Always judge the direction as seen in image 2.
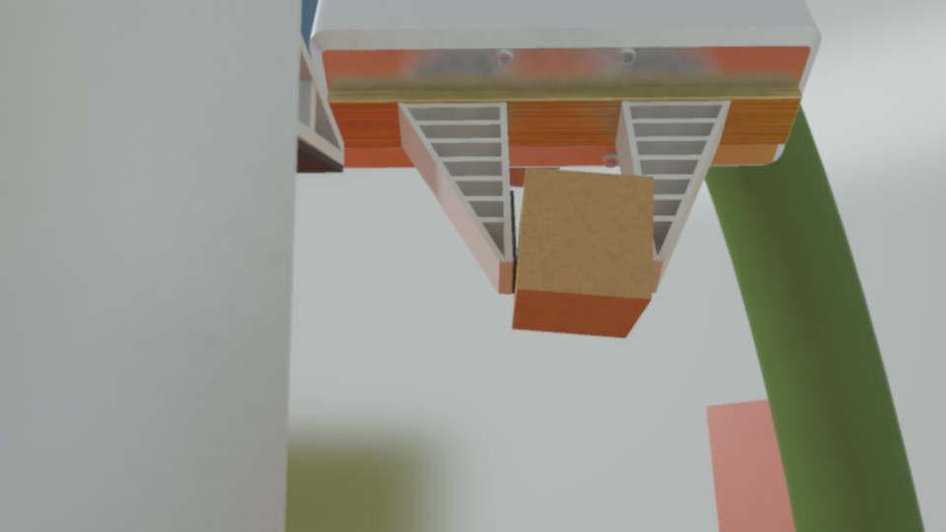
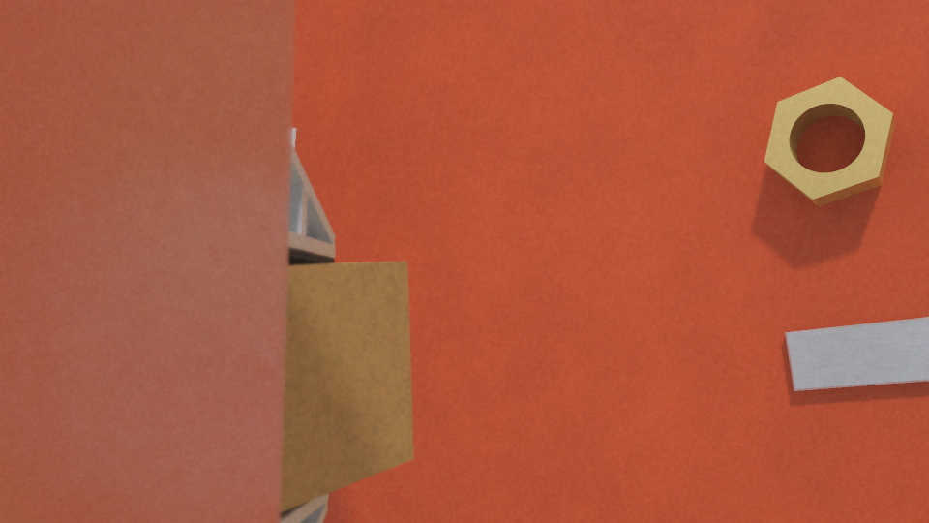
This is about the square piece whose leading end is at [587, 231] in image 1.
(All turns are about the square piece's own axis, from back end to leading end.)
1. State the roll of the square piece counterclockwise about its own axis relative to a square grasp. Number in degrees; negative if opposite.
5

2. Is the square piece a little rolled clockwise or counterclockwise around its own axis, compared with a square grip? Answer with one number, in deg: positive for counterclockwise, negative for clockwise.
5
